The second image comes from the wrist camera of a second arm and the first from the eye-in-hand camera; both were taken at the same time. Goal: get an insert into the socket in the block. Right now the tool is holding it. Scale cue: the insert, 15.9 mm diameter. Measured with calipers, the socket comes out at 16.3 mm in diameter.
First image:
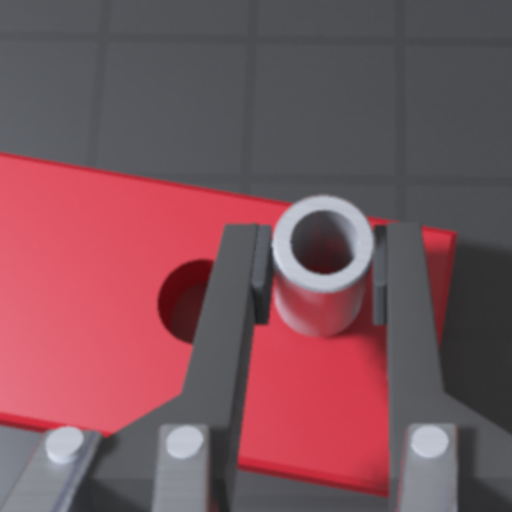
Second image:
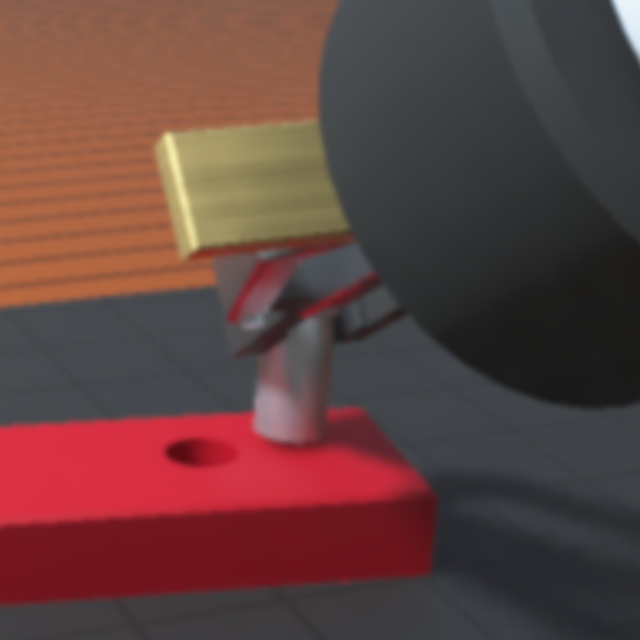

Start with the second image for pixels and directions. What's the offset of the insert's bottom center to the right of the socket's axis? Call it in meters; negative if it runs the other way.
0.0190

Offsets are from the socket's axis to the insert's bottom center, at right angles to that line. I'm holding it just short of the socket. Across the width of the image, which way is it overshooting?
To the right.

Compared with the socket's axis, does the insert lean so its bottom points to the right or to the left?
Left

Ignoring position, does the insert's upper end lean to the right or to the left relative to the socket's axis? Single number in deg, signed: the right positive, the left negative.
2

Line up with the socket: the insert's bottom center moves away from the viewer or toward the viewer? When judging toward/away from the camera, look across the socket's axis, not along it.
Toward

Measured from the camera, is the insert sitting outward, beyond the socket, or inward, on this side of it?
Outward

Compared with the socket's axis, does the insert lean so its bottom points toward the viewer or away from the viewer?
Toward

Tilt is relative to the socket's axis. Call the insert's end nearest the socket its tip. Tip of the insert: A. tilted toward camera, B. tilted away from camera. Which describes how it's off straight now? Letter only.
A
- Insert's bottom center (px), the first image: (318, 294)
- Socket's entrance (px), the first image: (201, 301)
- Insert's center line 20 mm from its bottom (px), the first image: (322, 262)
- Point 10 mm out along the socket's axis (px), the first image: (194, 288)
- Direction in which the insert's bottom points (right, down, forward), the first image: [-0.08, 0.35, 0.93]
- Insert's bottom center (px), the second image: (289, 429)
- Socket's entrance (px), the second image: (201, 452)
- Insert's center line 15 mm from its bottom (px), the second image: (295, 363)
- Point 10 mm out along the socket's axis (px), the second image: (202, 409)
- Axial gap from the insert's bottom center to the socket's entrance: 0.0023 m
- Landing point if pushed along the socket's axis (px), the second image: (289, 439)
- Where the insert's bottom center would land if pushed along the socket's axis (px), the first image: (318, 297)
